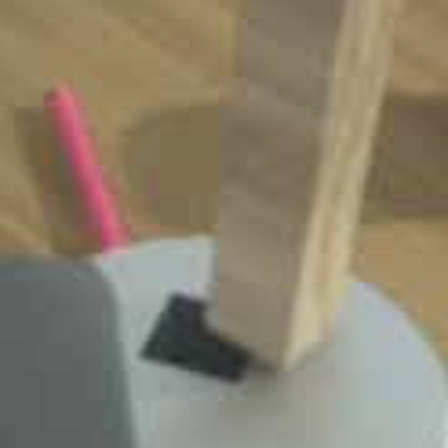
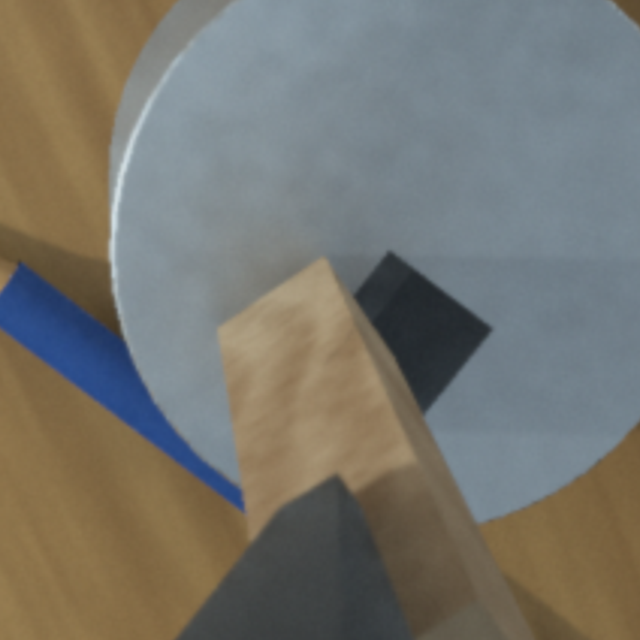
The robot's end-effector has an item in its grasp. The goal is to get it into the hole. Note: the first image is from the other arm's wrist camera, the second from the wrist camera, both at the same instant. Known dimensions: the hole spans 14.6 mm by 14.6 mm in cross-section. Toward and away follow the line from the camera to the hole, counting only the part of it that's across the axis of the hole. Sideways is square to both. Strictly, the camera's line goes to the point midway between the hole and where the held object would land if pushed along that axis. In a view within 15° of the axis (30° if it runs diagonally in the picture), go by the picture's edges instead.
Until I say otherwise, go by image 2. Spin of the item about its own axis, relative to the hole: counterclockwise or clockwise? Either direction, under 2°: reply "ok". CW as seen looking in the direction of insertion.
clockwise

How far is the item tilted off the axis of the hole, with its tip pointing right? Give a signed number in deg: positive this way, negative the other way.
1

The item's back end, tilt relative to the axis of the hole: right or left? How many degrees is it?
left, 1°

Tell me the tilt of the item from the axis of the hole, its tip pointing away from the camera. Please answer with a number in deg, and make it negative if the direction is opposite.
1

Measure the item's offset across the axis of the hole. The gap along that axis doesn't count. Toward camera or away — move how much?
5 mm away from the camera.

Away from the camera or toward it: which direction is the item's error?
Toward the camera.
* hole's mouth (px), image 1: (204, 337)
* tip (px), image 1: (271, 323)
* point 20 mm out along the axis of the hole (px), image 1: (212, 224)
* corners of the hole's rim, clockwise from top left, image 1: (172, 292), (268, 317), (238, 385), (137, 357)
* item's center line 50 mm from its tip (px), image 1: (320, 2)
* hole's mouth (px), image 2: (399, 342)
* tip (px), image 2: (306, 343)
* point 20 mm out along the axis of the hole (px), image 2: (431, 396)
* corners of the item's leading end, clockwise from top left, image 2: (217, 328), (324, 255), (394, 358), (289, 428)
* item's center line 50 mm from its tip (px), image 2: (359, 502)
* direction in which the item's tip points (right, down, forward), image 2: [-0.08, -0.30, 0.95]
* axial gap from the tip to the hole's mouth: 0.0 cm
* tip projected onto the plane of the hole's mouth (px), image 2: (306, 342)
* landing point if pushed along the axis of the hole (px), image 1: (271, 325)
